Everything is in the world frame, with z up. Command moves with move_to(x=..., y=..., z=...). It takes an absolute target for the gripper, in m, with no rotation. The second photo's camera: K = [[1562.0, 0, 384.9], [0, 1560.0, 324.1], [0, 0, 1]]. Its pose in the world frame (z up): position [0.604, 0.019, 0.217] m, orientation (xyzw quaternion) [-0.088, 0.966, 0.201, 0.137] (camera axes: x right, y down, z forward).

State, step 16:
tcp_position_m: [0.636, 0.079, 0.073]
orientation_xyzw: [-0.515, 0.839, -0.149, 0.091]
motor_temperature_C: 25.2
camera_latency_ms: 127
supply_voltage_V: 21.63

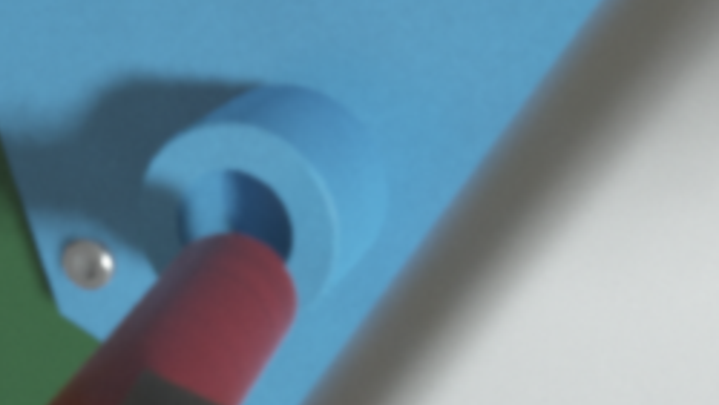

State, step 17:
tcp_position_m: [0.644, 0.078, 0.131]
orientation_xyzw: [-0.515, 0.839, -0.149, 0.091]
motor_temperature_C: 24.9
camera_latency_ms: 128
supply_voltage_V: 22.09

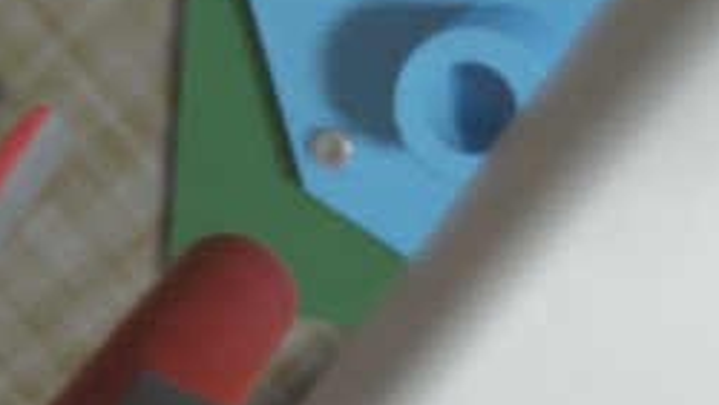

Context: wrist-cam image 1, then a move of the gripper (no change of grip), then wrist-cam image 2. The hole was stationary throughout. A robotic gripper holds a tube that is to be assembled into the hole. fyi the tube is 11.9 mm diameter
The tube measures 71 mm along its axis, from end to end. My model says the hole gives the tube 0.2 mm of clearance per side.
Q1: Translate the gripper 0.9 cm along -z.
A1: move_to(x=0.644, y=0.078, z=0.122)
